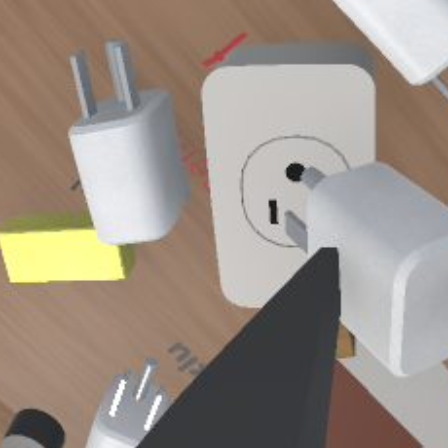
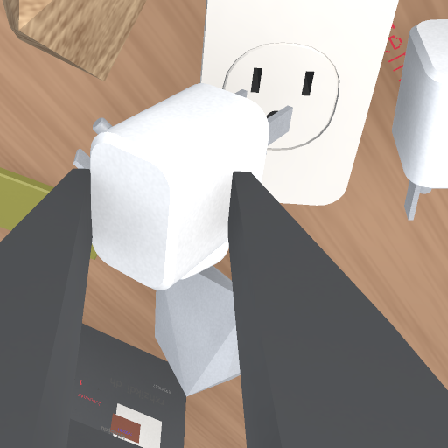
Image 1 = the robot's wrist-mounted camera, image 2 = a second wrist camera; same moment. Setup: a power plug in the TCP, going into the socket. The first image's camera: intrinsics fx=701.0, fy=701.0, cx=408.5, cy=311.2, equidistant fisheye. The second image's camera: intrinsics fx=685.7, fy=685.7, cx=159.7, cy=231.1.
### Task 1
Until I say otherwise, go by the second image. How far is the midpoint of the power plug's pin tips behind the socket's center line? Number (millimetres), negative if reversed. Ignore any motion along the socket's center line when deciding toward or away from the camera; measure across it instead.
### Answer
2.1

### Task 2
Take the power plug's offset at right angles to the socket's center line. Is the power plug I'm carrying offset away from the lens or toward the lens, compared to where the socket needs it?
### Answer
It's offset away from the lens.

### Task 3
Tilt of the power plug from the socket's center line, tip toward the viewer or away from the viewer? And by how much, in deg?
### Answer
away, 15.2°

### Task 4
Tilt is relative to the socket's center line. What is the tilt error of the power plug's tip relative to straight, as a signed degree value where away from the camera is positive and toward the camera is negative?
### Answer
+15.2°

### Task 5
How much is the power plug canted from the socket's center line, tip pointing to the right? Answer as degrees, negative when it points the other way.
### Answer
31.8

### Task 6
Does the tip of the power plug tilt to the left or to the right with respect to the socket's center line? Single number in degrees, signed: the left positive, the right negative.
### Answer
-31.8

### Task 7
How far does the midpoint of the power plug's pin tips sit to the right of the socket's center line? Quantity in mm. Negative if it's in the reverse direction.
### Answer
-4.5

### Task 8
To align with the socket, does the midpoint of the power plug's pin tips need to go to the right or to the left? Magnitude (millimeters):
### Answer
right, 4.5 mm

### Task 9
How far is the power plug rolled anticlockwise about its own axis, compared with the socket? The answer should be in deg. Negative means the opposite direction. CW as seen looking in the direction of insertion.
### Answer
1.1

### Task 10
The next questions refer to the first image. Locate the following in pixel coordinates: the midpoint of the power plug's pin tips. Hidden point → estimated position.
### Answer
(309, 196)

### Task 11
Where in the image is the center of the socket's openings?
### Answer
(296, 193)

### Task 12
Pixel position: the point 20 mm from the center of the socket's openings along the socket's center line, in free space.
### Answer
(288, 227)

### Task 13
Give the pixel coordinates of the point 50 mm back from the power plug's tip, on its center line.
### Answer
(437, 305)

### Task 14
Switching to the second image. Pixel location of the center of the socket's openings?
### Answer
(279, 99)

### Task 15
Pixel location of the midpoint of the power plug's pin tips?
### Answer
(263, 128)

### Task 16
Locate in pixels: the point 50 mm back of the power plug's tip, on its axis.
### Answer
(133, 214)

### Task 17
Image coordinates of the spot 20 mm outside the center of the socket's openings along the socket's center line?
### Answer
(283, 146)

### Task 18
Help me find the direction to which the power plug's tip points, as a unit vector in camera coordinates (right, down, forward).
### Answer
[0.62, -0.44, 0.65]

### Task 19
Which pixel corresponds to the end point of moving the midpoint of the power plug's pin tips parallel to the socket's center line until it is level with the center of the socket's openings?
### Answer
(261, 109)

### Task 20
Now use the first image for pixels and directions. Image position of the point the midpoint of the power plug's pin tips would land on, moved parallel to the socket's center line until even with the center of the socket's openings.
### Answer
(311, 182)

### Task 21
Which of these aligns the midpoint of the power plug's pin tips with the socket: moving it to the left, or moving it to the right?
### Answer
left

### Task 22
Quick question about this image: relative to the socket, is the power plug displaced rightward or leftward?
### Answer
It's displaced rightward.
